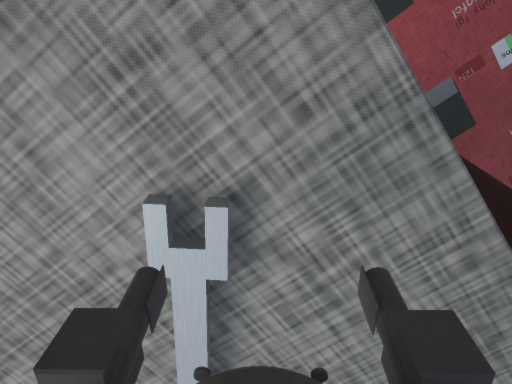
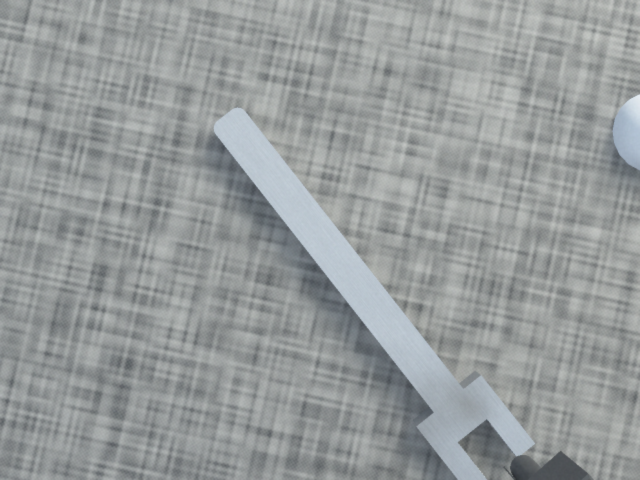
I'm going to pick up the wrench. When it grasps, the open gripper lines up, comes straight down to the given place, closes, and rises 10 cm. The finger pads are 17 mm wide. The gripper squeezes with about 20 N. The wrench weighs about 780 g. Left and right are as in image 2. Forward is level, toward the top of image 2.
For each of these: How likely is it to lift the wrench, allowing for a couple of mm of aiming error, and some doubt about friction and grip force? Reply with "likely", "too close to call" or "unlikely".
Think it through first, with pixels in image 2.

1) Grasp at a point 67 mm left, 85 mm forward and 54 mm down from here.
Open fingertips: (263, 406) and (376, 307)
Their height above the table: 7 mm
Way in: a finger hits the wrench at (386, 318).
Answer: unlikely
